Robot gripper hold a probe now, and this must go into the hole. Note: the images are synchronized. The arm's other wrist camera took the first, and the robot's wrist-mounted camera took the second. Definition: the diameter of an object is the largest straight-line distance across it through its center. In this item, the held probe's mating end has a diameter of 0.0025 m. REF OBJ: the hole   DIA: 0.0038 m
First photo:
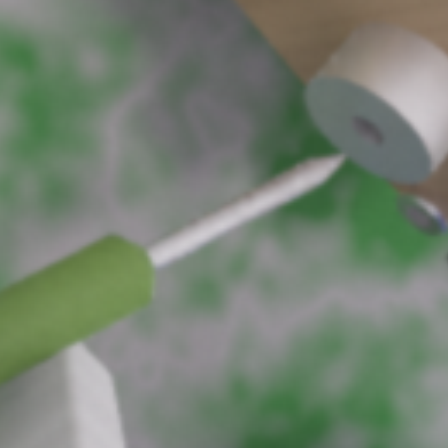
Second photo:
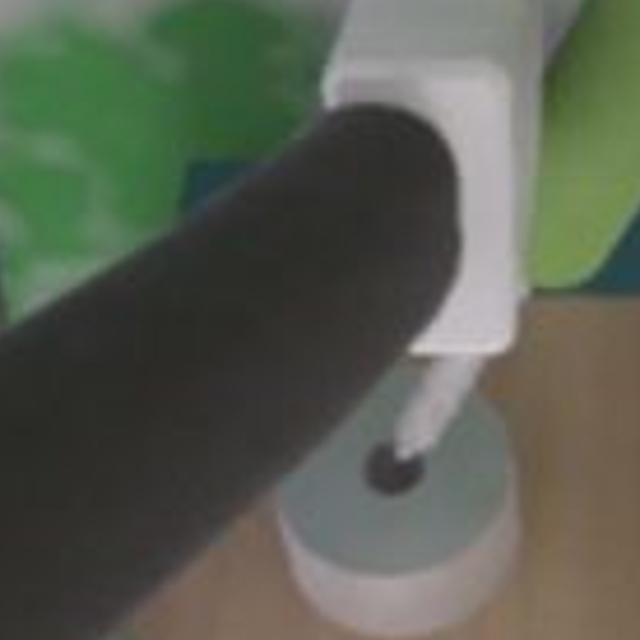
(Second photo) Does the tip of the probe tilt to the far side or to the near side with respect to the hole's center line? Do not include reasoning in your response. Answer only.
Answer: far side
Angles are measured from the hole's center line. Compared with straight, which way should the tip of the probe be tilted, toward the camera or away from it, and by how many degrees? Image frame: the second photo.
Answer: Toward the camera, 7°
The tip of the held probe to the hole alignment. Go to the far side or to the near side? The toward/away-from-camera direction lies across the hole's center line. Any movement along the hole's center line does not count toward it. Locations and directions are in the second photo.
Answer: far side
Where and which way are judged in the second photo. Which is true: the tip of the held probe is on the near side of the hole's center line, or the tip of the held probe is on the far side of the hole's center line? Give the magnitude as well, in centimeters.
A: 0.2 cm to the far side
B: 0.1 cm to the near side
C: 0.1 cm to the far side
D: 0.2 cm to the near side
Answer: D
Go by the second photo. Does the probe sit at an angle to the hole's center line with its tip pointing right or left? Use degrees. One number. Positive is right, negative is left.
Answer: -20
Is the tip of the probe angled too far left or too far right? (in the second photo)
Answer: Too far left
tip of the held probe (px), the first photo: (344, 156)
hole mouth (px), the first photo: (367, 130)
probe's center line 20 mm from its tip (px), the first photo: (179, 243)
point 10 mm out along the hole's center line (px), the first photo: (306, 202)
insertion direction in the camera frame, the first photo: [0.65, -0.68, 0.33]
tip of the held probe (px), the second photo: (400, 457)
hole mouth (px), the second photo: (393, 467)
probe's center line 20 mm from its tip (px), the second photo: (504, 284)
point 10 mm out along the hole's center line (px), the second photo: (378, 379)
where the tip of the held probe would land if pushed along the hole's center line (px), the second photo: (407, 497)
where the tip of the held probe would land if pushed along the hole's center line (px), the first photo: (373, 121)
